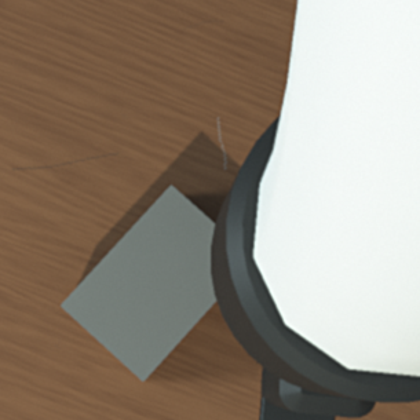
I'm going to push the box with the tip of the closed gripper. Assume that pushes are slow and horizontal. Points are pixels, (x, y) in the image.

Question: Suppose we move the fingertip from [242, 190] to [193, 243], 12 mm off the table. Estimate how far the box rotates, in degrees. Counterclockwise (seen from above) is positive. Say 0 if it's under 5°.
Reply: 0
